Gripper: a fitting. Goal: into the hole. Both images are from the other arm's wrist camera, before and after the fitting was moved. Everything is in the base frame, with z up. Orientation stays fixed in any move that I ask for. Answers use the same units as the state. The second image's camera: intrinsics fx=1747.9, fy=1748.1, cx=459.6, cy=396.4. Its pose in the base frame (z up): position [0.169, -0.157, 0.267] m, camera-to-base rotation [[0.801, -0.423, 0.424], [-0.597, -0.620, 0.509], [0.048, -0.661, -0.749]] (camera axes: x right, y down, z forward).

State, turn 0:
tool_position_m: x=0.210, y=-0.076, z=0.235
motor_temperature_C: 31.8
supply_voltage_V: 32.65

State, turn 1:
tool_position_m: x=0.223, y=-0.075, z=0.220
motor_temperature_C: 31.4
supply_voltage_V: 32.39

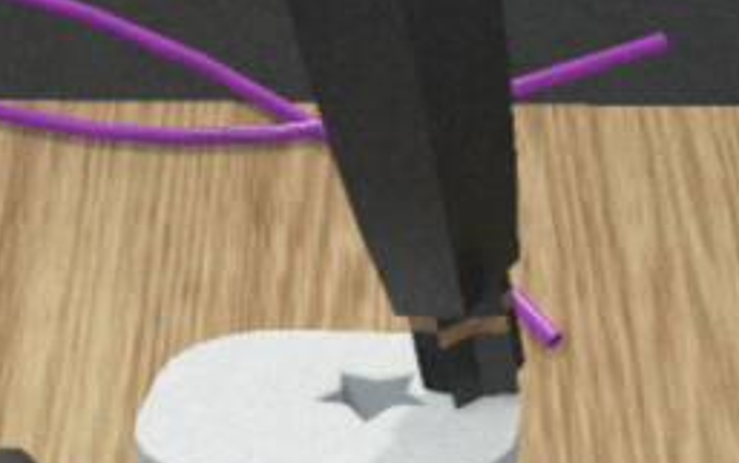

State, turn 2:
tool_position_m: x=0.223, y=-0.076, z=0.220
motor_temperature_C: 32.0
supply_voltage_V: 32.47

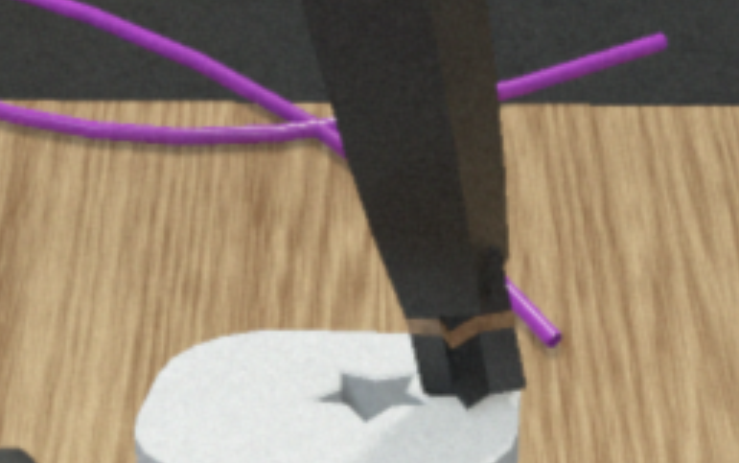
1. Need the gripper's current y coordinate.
-0.076 m
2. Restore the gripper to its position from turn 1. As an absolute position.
x=0.223, y=-0.075, z=0.220
